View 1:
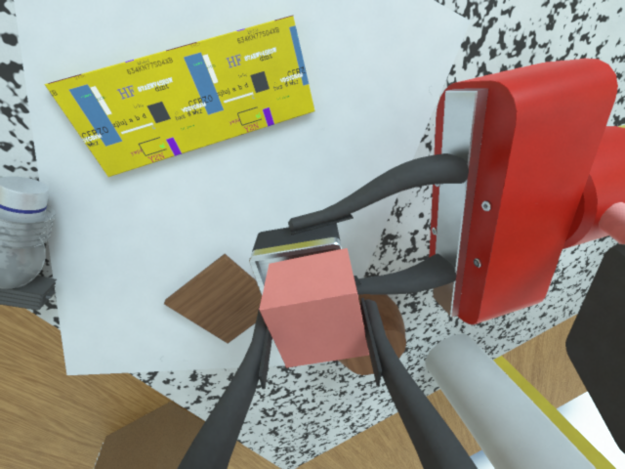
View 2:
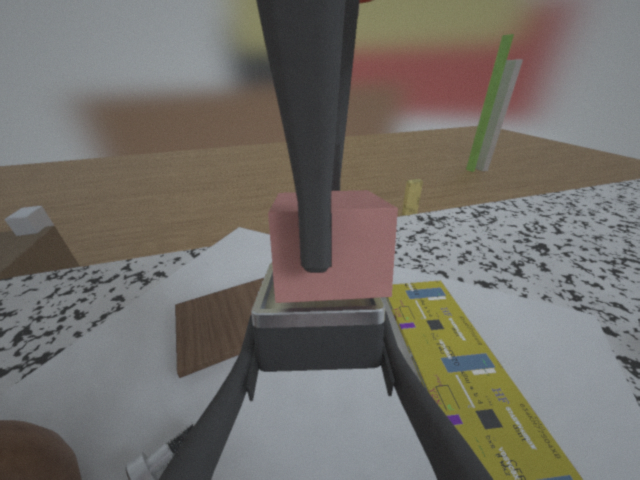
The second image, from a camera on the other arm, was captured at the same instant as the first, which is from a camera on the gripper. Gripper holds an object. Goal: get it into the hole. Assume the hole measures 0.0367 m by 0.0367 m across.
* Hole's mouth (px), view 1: (302,285)
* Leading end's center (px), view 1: (316,285)
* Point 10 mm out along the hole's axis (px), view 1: (302,300)
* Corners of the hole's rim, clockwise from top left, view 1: (254,261), (335,248), (345,307), (275,317)
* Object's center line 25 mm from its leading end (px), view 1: (317,331)
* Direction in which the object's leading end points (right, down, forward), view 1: [-0.01, -0.51, 0.86]
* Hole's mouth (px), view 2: (317,280)
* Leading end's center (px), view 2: (328,274)
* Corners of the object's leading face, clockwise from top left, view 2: (283,258), (365,255), (391,297), (275,303)
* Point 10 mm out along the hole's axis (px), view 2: (317,256)
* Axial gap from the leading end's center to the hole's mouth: 5.7 mm
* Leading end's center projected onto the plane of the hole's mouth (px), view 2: (328,289)
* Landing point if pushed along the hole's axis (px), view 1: (315,277)
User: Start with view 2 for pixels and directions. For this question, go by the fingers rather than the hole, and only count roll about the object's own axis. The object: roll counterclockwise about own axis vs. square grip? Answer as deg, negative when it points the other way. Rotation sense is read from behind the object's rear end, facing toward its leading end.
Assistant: 11
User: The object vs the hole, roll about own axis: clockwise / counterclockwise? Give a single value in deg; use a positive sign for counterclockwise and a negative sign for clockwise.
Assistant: 3
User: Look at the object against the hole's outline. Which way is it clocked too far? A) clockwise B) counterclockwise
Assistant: B
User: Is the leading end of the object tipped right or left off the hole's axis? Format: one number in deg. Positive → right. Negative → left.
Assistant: 0
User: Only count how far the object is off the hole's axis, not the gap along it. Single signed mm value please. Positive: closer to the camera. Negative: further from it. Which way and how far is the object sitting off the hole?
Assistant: 7.0
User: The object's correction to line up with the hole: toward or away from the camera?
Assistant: Away
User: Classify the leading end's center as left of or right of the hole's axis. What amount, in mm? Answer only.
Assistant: Right, 4.0 mm
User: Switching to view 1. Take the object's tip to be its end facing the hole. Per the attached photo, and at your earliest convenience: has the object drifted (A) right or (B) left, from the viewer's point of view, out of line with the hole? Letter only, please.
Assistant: A
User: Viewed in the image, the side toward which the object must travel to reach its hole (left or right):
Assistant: Left
